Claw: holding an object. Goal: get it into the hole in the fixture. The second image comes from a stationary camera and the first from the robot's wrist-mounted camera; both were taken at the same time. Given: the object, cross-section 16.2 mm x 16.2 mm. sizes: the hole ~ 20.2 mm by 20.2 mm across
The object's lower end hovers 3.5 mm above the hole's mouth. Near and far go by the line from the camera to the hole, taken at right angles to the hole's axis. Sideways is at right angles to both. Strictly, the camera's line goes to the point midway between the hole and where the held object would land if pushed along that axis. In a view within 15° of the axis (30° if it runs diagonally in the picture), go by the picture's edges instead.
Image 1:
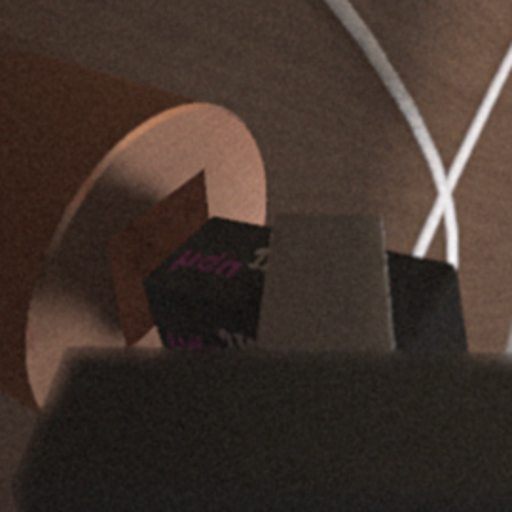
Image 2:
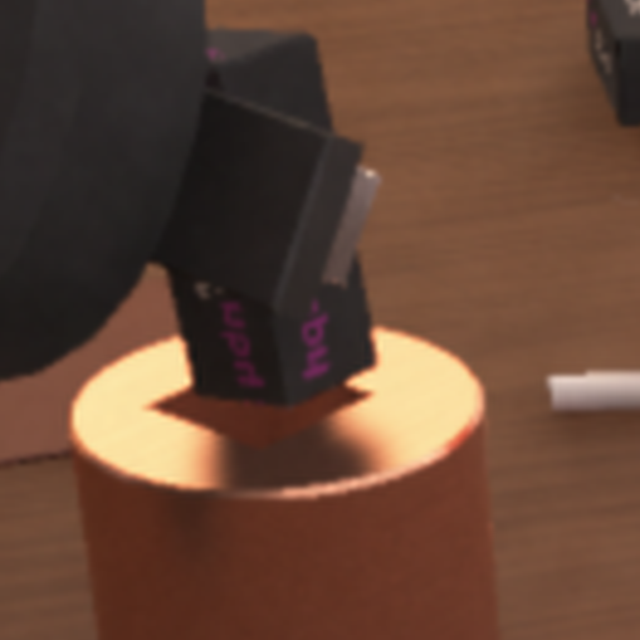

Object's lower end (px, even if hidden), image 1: (189, 289)
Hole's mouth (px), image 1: (166, 257)
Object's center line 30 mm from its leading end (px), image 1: (361, 336)
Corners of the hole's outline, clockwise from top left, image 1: (106, 241), (204, 167), (215, 270), (126, 353)
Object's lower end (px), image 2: (288, 383)
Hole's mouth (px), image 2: (260, 400)
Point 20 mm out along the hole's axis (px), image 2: (243, 248)
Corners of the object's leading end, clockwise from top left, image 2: (202, 397), (286, 359), (373, 369), (289, 408)
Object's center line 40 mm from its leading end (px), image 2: (220, 58)
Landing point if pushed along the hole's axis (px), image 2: (290, 409)
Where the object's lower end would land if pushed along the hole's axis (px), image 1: (171, 281)
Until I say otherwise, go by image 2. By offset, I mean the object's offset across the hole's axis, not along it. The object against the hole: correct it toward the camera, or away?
away
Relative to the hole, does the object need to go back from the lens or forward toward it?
Back from the lens, 3.4 mm.
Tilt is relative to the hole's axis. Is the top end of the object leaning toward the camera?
No
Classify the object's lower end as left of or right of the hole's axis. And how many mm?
Right, 3.6 mm
